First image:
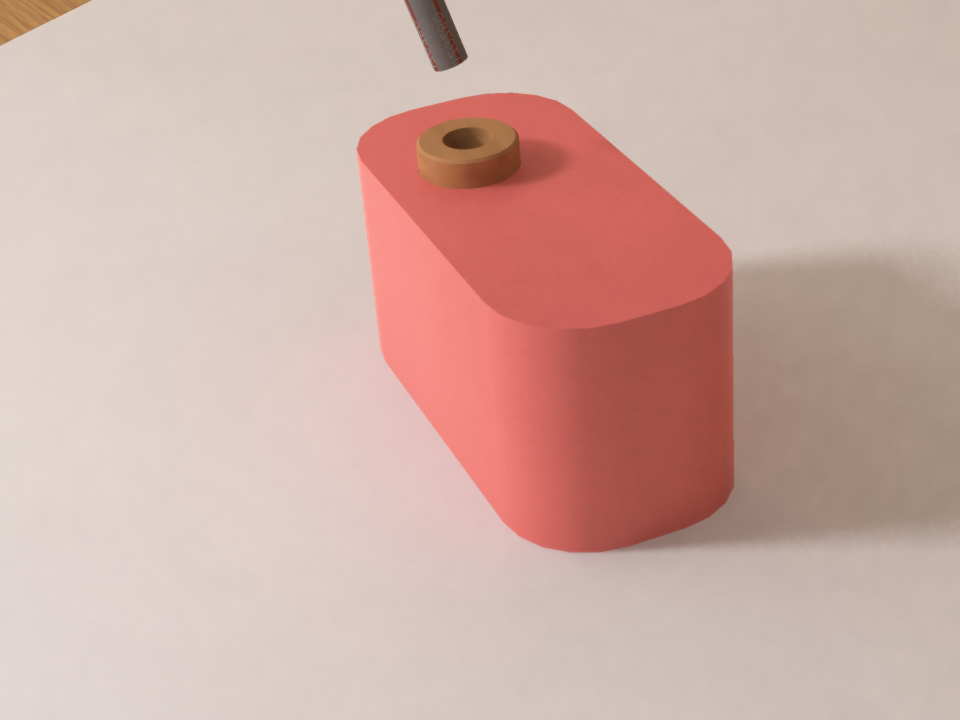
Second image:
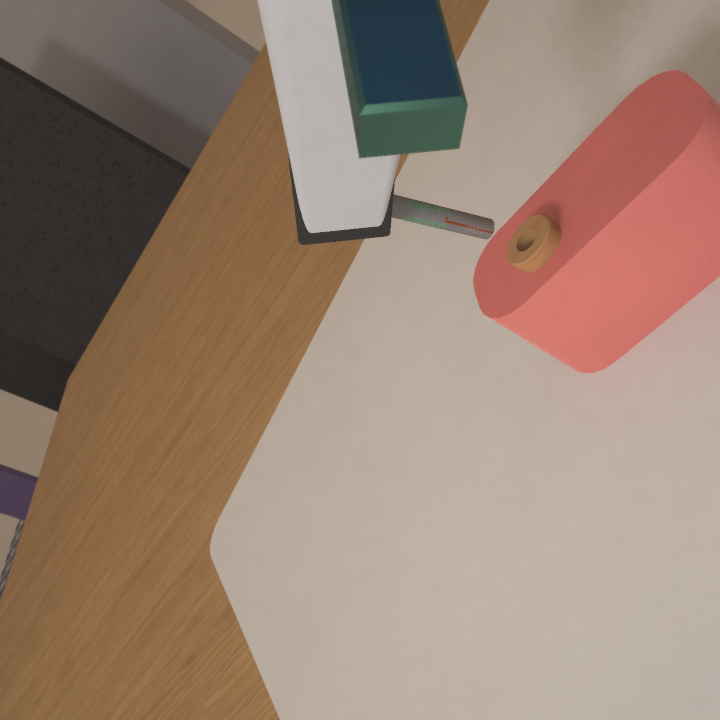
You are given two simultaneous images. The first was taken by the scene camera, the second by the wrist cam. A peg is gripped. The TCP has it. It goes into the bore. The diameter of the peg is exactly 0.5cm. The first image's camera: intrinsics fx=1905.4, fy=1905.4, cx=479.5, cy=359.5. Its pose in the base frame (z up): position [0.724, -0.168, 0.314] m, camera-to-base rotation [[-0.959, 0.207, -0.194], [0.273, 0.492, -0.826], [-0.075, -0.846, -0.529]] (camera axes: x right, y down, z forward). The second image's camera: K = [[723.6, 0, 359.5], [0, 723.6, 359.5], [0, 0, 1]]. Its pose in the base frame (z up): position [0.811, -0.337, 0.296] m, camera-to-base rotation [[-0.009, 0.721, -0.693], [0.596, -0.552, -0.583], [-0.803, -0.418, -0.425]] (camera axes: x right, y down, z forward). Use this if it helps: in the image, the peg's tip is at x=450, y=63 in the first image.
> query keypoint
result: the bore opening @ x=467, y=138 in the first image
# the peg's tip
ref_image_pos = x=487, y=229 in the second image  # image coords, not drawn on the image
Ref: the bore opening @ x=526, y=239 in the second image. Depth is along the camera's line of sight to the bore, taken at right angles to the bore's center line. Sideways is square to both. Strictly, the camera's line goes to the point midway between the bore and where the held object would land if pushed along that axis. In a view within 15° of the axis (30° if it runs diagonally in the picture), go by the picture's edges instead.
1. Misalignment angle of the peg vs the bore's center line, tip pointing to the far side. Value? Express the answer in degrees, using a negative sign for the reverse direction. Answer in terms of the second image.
10
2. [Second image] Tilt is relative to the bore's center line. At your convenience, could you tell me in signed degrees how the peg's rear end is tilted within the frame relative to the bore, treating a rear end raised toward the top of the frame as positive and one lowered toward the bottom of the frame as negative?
-16°
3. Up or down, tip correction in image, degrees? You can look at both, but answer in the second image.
Down 16°
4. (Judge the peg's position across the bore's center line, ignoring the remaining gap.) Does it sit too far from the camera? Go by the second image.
Yes.
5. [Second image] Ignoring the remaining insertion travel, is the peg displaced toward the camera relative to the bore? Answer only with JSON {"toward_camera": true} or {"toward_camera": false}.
{"toward_camera": false}
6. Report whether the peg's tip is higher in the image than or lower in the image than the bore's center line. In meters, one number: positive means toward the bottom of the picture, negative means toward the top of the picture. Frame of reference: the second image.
0.0032
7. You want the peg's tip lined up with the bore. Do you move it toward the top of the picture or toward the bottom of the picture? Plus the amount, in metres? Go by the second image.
0.0032 m up
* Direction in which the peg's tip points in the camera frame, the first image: [0.38, 0.83, 0.40]
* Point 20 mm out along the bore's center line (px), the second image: x=465, y=196
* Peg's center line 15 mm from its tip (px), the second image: x=436, y=216
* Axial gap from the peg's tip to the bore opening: 0.0099 m
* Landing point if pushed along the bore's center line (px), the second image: x=517, y=249
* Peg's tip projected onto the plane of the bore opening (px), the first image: x=456, y=129
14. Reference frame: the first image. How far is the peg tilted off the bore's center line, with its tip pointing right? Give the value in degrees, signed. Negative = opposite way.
18
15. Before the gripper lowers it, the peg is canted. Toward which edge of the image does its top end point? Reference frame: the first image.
Left
